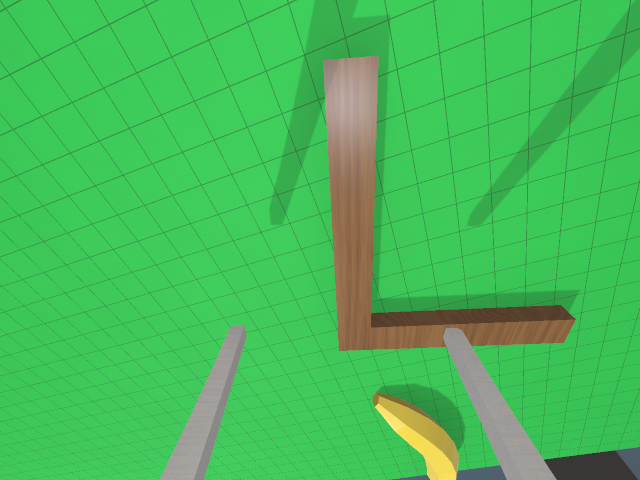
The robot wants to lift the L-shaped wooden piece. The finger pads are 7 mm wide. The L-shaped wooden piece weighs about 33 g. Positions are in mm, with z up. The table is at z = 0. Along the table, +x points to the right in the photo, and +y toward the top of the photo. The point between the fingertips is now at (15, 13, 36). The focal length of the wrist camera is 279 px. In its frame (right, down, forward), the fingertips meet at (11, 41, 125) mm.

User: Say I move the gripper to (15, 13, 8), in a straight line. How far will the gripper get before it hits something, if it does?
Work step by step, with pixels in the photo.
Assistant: Path of the gripper's tip: (344, 331) to (341, 290)
Height above the table: 36 mm to 8 mm
Nothing is in the way.
Answer: All the way
